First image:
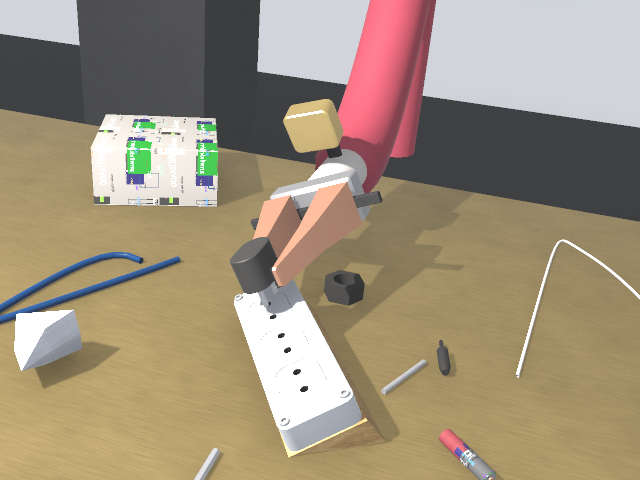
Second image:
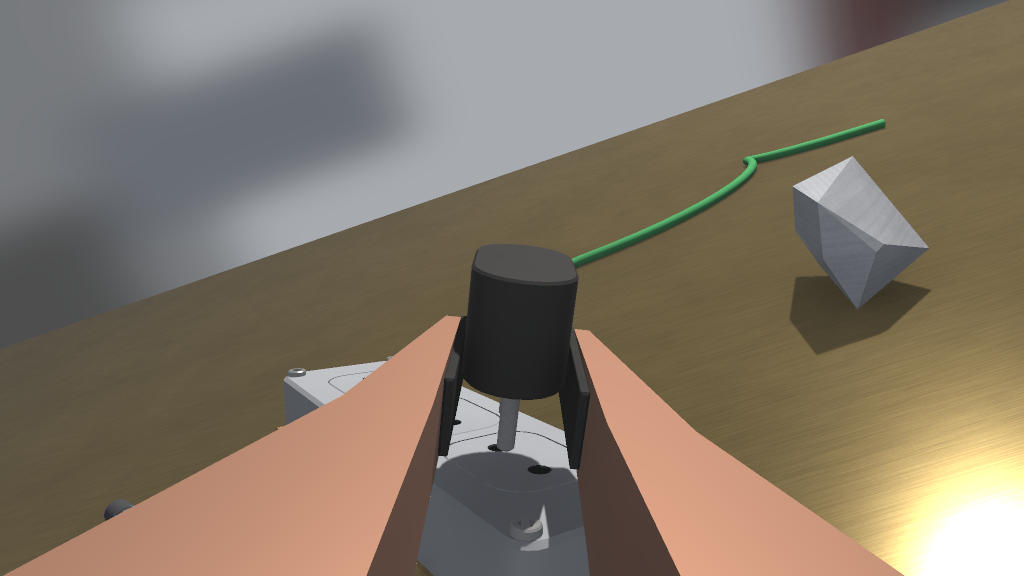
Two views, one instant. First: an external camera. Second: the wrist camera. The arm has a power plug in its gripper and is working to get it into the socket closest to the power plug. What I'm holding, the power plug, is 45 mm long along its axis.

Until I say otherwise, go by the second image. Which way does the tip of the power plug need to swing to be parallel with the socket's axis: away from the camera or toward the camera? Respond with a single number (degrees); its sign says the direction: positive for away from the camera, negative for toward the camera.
-8.0
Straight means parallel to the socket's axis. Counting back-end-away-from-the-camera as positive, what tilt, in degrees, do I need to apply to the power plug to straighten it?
8.0 degrees
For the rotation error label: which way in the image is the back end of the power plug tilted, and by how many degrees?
Right, 5.9°
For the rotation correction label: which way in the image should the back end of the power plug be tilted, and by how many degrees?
Left, 5.9°
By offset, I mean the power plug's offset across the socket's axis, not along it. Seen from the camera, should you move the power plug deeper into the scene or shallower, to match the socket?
Deeper
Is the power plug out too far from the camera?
No
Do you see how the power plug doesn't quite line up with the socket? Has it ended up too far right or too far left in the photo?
It's ended up too far left.
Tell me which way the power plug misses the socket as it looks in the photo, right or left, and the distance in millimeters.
Left, 3.2 millimeters
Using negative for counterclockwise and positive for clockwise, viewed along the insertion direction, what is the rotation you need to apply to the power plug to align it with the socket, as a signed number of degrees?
-34.2°
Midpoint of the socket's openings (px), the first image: [270, 310]
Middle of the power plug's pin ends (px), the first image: [271, 299]
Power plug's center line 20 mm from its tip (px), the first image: [261, 277]
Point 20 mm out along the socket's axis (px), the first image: [261, 290]
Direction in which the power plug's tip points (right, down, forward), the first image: [0.35, 0.87, 0.35]
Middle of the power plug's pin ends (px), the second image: [505, 430]
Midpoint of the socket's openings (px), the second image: [518, 458]
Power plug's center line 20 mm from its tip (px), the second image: [514, 357]
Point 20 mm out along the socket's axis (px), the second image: [518, 384]
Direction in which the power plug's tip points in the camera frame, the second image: [-0.11, 0.96, 0.25]
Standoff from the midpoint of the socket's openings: 8.6 mm
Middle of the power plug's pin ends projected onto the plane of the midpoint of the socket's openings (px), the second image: [505, 462]
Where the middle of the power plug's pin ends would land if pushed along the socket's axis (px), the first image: [275, 307]
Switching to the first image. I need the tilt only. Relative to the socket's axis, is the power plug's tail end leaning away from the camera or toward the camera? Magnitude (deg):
Away, 9.9°
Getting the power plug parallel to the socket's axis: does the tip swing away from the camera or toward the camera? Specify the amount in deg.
Away, 9.9°
